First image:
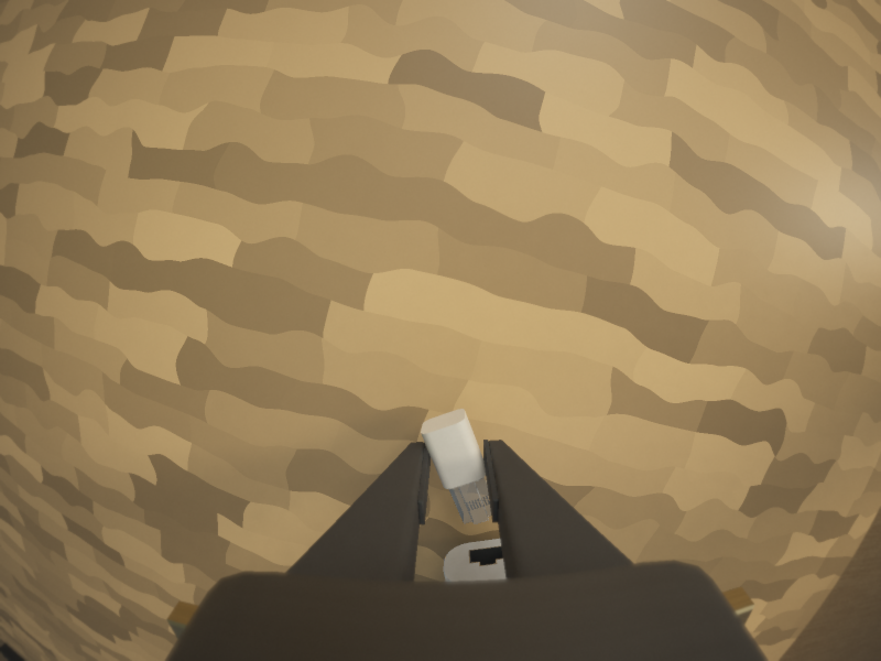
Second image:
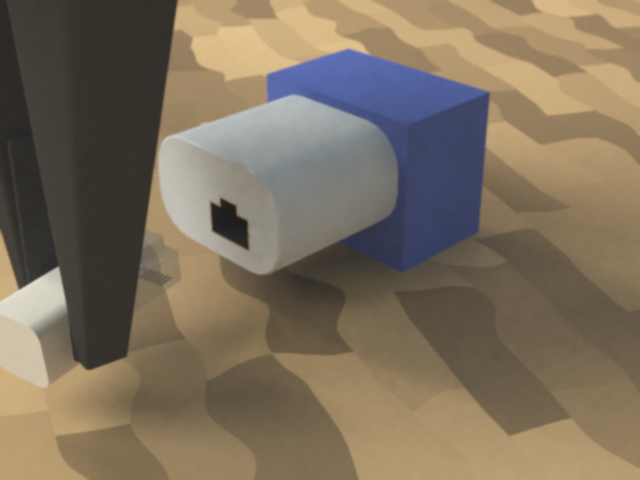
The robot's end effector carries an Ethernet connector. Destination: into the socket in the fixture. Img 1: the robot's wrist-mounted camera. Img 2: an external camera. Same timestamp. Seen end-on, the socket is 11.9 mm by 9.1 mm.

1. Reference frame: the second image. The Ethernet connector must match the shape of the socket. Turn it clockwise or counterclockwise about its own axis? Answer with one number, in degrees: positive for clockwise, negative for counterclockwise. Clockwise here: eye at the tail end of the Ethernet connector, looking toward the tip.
0.3
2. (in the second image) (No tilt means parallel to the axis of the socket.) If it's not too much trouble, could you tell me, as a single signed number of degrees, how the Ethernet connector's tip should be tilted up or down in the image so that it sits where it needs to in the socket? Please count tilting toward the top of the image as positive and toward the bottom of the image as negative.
-8.3°
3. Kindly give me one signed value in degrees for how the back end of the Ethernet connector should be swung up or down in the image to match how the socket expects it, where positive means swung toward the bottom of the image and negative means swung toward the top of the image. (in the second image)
-8.3°
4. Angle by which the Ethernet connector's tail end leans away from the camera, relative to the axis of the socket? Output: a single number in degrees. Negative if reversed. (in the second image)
-8.1
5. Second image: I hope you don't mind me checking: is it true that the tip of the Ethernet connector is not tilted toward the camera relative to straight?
Yes
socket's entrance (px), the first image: [487, 554]
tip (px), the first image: [480, 513]
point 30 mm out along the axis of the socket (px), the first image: [475, 482]
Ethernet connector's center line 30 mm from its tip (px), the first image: [448, 434]
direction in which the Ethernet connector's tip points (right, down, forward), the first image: [0.35, 0.93, 0.11]
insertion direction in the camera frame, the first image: [0.16, 0.97, 0.17]
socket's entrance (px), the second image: [229, 225]
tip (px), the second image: [157, 256]
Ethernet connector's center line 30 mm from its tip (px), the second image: [38, 334]
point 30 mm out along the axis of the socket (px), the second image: [104, 279]
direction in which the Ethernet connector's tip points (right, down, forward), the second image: [0.57, -0.44, 0.70]
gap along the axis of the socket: 0.018 m
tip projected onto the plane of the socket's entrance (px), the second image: [229, 225]
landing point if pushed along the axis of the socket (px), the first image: [487, 554]
